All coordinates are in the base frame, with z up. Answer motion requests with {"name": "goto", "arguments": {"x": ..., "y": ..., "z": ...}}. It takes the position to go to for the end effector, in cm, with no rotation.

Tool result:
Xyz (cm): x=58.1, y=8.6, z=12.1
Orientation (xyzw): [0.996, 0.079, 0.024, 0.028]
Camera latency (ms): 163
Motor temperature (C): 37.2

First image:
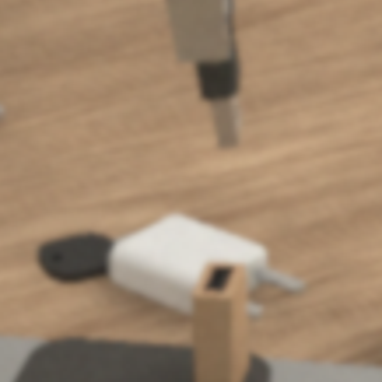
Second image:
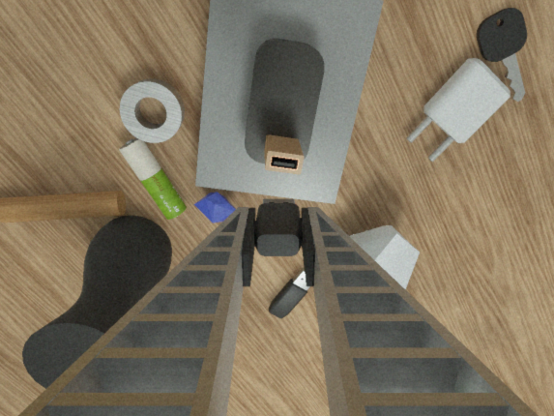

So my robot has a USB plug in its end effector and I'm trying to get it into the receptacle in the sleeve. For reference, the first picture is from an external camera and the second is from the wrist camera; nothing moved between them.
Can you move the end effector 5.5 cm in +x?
{"name": "goto", "arguments": {"x": 63.6, "y": 8.6, "z": 12.1}}

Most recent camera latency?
163 ms
